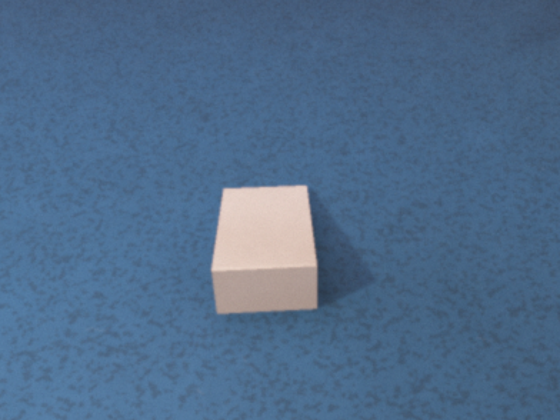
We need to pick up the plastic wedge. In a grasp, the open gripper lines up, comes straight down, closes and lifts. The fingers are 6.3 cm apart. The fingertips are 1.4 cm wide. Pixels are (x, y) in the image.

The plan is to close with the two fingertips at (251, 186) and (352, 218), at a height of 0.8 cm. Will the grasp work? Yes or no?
No
